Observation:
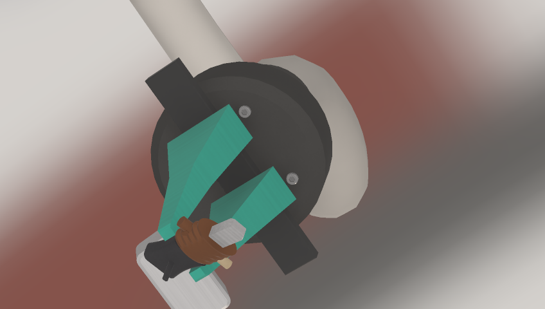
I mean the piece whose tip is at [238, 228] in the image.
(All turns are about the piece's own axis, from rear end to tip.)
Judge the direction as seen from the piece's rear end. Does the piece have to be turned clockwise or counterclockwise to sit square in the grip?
Counterclockwise
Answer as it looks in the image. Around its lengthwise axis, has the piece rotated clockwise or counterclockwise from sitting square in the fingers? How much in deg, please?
Counterclockwise, 19 degrees
